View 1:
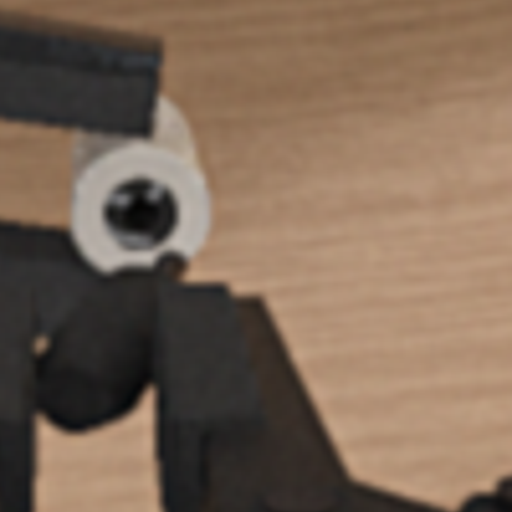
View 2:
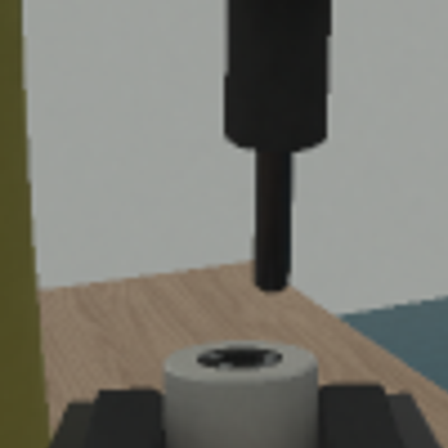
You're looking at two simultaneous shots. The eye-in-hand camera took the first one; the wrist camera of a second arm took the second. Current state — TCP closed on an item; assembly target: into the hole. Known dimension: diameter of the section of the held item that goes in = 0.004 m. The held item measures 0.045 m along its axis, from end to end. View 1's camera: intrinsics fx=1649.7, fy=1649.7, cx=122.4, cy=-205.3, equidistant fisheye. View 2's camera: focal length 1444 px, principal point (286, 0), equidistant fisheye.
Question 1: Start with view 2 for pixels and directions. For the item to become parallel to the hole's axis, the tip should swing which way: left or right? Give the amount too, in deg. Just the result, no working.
right, 2°
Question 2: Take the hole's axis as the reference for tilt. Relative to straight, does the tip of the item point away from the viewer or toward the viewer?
away
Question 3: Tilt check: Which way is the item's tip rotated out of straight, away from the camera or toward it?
The tip is rotated 14° away from the camera.
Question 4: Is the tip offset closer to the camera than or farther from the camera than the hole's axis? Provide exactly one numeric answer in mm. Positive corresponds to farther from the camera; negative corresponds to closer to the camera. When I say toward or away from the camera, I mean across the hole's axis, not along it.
4.1
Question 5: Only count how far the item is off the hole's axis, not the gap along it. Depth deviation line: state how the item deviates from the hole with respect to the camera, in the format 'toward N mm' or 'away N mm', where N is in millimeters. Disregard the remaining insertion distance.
away 4.1 mm
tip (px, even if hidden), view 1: (173, 264)
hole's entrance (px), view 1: (140, 214)
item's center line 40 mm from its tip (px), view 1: (85, 382)
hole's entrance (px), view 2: (239, 358)
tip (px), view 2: (271, 287)
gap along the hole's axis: 6.9 mm
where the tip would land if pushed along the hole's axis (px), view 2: (272, 348)
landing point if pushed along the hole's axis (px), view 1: (170, 247)
